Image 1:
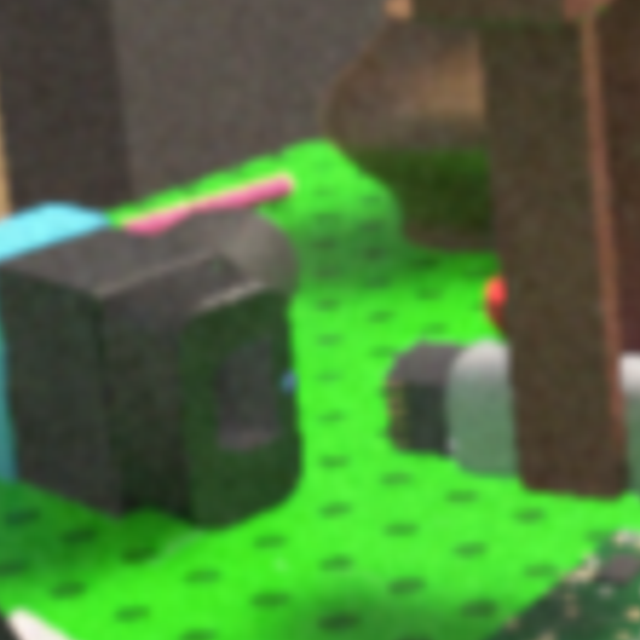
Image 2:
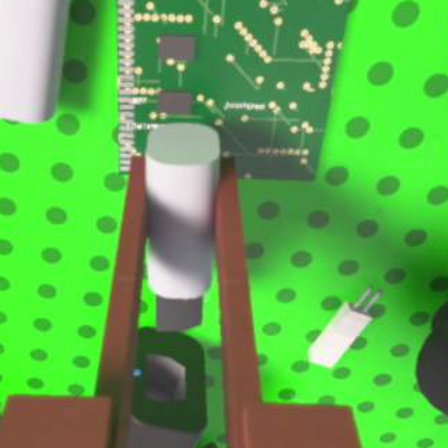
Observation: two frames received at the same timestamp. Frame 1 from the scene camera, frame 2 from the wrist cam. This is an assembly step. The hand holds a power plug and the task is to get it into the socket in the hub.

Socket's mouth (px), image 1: (245, 398)
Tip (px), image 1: (404, 401)
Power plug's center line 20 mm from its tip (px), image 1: (517, 414)
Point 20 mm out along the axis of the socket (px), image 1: (327, 424)
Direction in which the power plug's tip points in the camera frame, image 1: [-0.87, -0.03, 0.49]
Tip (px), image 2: (179, 309)
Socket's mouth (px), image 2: (165, 378)
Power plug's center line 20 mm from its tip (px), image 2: (180, 249)
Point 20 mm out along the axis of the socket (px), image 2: (184, 333)
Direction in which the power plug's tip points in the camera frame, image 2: [0.01, 0.81, 0.59]
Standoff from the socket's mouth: 32.7 mm
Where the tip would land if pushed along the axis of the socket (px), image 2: (148, 387)
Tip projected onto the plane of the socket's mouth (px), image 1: (267, 360)

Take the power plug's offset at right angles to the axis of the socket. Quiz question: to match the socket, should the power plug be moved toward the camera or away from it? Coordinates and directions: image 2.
Away from it

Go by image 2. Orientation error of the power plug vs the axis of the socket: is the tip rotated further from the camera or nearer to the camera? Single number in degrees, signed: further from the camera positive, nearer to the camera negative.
6

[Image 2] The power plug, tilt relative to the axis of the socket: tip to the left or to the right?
Right

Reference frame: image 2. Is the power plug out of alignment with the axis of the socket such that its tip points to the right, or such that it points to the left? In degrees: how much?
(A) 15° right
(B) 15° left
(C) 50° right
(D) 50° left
A

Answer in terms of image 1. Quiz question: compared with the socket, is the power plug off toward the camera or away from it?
Away from it

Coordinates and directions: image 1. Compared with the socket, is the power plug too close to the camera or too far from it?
Too far
